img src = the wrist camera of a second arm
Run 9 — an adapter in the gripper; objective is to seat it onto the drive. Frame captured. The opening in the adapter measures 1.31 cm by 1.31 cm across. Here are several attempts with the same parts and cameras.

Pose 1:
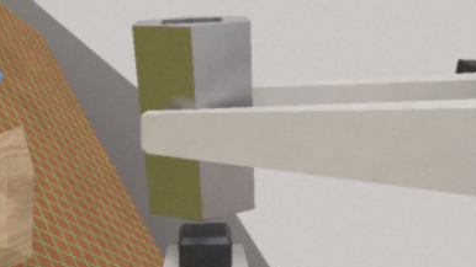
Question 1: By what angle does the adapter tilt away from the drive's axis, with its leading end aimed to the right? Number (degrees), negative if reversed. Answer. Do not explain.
2
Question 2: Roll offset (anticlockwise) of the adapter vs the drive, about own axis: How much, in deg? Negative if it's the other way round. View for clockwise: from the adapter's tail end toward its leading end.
0
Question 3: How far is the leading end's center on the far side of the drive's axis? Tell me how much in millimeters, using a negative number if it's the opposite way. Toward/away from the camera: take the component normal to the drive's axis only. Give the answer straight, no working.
3.6
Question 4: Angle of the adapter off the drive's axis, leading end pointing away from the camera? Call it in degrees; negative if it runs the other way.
0
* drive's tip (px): [205, 229]

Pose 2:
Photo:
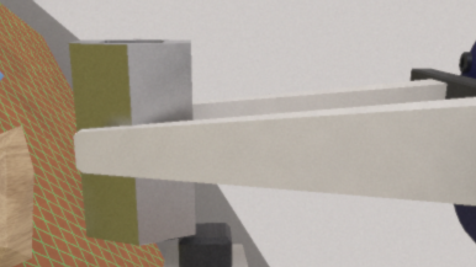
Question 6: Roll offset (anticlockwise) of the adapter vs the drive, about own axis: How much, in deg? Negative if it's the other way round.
1
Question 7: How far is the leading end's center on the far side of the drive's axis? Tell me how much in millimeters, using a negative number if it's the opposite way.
-2.8
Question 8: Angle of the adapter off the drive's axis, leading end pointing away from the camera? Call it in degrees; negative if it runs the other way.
-3
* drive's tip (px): [205, 229]

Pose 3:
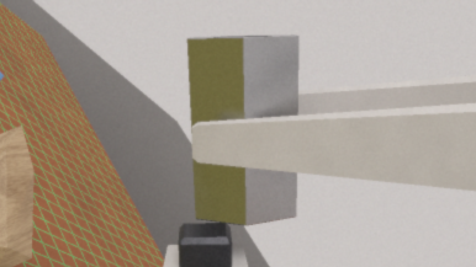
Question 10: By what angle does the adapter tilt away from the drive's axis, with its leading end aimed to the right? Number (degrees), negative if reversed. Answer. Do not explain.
2
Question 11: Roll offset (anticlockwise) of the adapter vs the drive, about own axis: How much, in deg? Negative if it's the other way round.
-3
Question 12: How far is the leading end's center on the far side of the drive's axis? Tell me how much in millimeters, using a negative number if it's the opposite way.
8.4
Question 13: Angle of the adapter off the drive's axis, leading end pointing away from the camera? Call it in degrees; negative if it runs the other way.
-4
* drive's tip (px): [205, 229]
